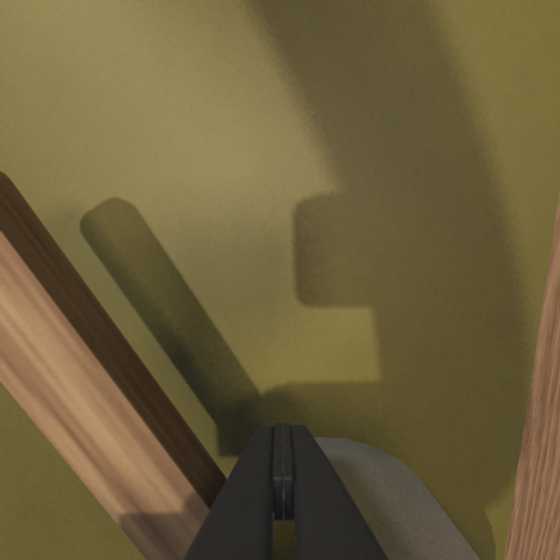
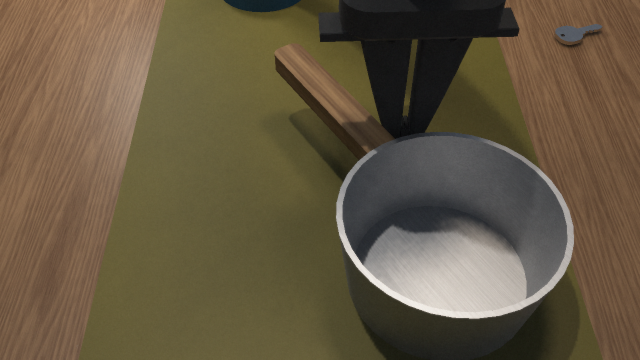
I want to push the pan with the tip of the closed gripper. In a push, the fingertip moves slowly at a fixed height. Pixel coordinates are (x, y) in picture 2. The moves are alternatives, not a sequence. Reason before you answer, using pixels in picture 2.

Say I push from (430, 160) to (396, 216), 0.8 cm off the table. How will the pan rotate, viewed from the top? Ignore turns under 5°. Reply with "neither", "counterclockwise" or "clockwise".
Center of mass: (435, 244)
Looking along the push, its line passes 3.4 cm right of the center of mass.
Pushing on the right turns it counterclockwise.
Answer: counterclockwise

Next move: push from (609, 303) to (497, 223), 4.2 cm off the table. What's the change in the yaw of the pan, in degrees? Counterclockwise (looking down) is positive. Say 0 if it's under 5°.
Center of mass: (435, 244)
Looking along the push, its line passes 2.9 cm right of the center of mass.
Pushing on the right turns it counterclockwise.
Answer: 17
